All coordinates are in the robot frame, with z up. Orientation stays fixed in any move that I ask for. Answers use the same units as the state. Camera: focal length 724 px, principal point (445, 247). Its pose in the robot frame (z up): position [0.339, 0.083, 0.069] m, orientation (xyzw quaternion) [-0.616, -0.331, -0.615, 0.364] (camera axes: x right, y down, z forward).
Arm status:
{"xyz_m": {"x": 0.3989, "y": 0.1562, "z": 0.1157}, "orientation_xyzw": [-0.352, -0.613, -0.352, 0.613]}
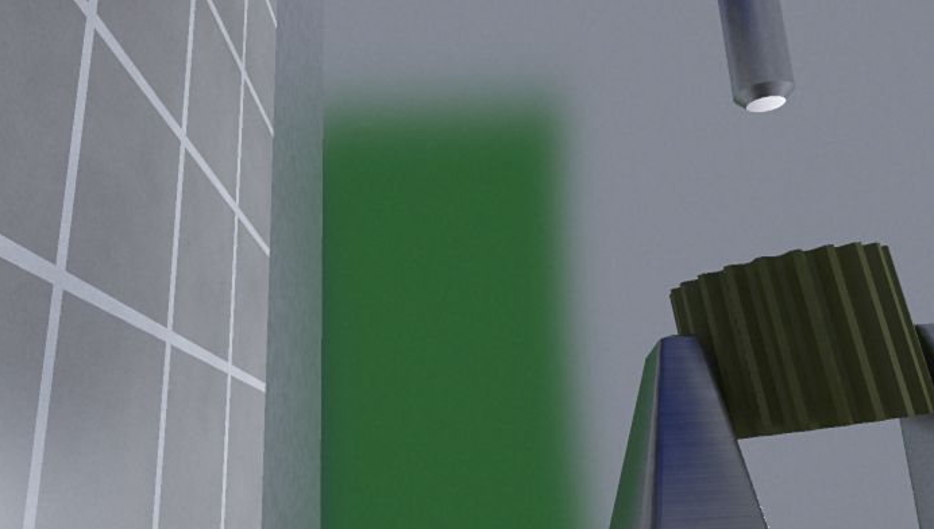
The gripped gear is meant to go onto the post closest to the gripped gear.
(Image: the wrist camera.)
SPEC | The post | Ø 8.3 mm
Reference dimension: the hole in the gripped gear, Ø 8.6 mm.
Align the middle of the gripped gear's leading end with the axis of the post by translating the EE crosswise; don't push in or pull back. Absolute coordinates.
{"x": 0.3989, "y": 0.1562, "z": 0.1185}
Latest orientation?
[-0.352, -0.613, -0.352, 0.613]
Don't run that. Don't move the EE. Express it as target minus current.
{"x": 0.0000, "y": 0.0000, "z": 0.0000}
